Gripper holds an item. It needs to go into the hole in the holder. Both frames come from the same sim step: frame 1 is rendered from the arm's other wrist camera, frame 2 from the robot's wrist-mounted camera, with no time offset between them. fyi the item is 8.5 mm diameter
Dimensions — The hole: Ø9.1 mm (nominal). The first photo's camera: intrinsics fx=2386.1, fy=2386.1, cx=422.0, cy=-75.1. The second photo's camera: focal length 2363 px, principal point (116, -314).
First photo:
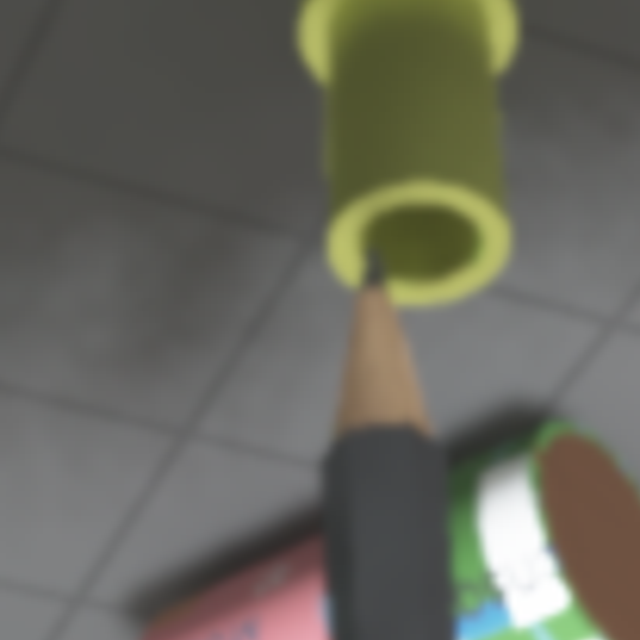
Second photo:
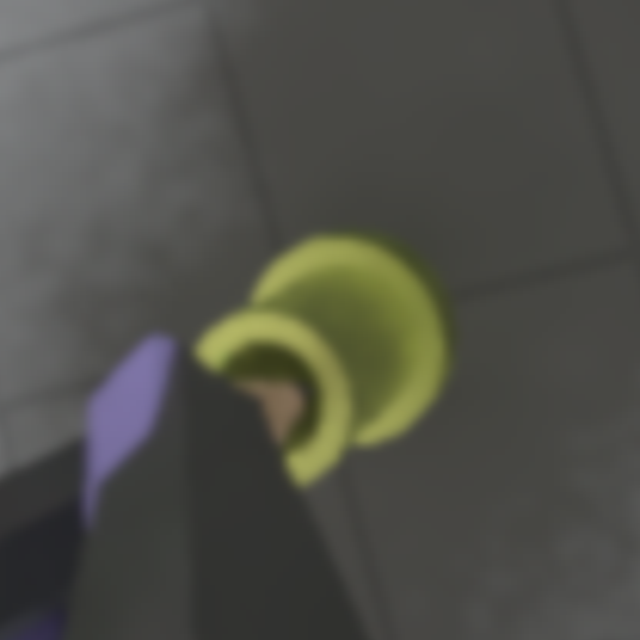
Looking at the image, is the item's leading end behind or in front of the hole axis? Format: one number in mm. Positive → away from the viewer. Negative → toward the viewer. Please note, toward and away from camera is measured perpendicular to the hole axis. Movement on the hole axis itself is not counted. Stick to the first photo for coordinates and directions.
-1

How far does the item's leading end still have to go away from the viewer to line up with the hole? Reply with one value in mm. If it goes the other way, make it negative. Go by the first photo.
1

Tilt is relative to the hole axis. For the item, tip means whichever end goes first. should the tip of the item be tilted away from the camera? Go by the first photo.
yes
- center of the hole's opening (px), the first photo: (419, 245)
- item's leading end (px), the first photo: (371, 250)
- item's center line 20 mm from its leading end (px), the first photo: (384, 491)
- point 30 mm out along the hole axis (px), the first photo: (437, 602)
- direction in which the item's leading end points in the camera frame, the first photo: [-0.06, -0.70, 0.71]
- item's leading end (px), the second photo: (304, 390)
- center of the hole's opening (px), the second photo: (266, 400)
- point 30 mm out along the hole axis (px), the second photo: (130, 505)
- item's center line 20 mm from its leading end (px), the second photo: (206, 444)
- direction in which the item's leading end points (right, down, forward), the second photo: [0.41, 0.08, 0.91]
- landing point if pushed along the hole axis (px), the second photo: (309, 385)
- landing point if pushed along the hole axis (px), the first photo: (370, 235)

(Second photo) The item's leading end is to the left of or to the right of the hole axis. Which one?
right

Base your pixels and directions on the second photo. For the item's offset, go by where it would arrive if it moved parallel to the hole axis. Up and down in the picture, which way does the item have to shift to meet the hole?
Down

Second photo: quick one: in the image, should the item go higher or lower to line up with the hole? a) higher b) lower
b
